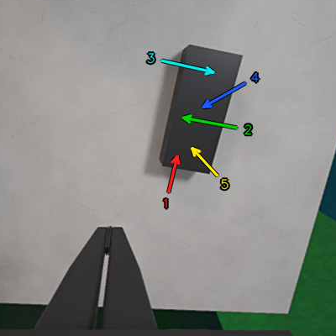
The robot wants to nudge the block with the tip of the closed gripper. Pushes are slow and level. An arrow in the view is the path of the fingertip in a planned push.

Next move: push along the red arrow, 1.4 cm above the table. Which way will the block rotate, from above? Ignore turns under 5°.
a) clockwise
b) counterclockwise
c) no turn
c
